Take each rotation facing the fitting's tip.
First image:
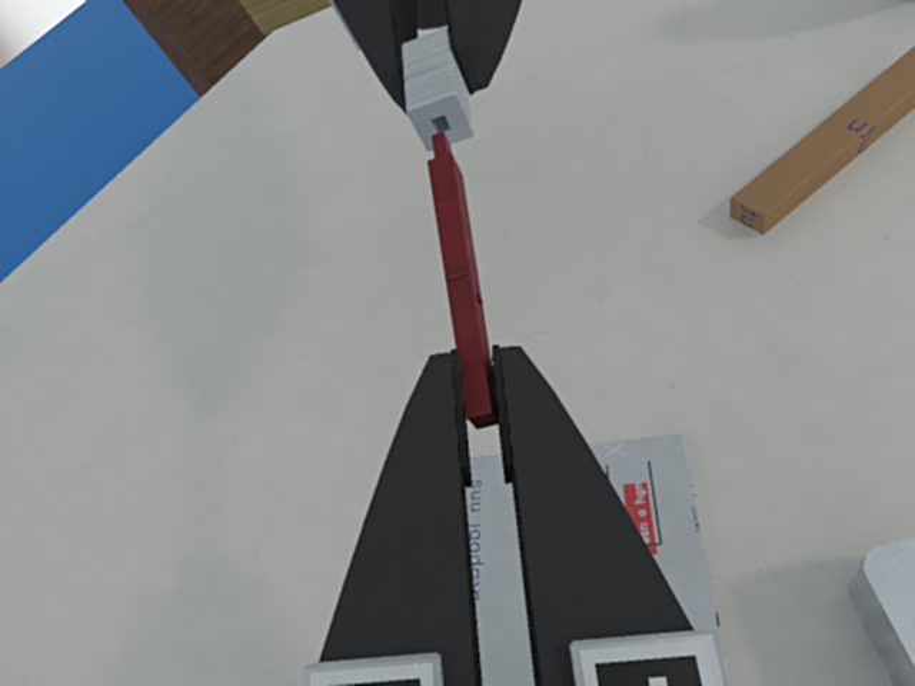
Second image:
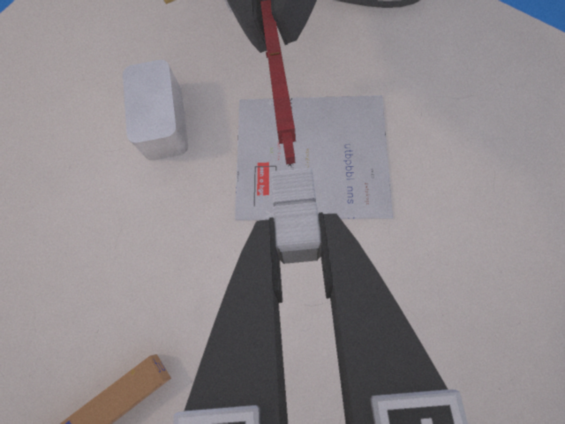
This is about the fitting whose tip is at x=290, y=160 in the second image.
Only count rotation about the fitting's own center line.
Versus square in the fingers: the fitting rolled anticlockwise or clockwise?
clockwise
